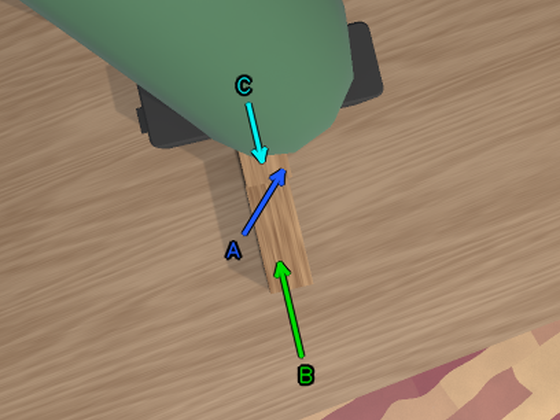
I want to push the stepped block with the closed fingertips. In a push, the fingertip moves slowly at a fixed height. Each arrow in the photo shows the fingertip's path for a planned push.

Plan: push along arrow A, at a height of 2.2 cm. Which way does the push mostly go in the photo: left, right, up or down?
up

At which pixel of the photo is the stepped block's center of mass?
[269, 192]

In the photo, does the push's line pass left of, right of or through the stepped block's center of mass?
Through it

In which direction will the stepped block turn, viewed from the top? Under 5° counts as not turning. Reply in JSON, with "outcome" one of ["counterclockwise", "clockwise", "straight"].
{"outcome": "straight"}
